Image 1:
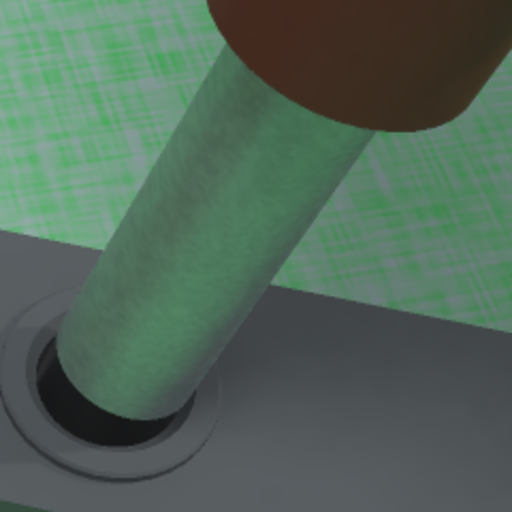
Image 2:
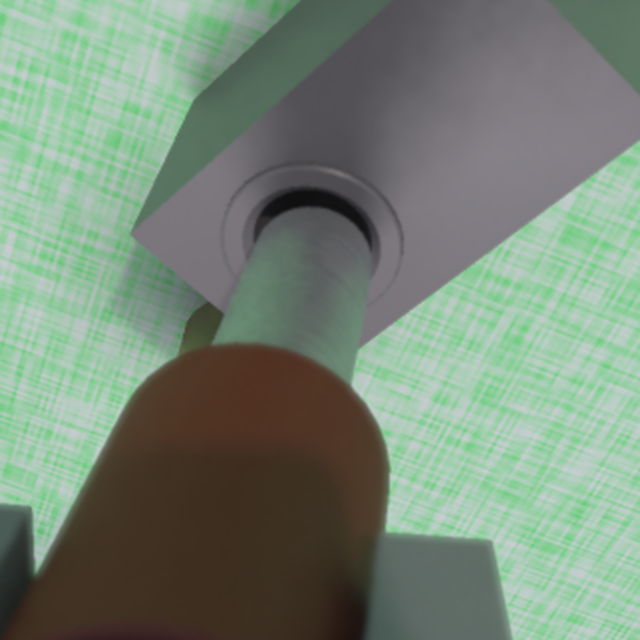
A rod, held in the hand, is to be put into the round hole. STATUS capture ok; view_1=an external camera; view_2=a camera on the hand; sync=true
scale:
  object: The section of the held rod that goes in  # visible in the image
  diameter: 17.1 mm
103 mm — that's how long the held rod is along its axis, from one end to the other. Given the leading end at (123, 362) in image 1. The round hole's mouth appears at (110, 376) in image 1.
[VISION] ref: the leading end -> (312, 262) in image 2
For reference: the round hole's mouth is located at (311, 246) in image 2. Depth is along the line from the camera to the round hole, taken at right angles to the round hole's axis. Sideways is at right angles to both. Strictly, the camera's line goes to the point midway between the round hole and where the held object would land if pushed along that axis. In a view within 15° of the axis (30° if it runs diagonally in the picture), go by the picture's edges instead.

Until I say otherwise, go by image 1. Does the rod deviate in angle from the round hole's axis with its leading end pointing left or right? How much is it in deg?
9.3° left
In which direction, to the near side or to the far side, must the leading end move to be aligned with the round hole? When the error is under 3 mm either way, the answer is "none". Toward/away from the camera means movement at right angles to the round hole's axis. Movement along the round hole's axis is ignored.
none
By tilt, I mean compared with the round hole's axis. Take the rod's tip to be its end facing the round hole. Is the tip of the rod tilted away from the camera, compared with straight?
No
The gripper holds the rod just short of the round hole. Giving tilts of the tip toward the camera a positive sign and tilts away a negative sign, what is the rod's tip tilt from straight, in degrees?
+9.3°
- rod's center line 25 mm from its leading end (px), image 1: (206, 232)
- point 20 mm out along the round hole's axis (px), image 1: (139, 287)
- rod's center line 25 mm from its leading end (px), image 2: (291, 334)
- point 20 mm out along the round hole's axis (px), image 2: (289, 329)
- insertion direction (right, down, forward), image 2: [0.11, -0.51, 0.85]
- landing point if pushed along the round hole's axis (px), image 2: (317, 245)
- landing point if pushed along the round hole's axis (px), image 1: (116, 380)
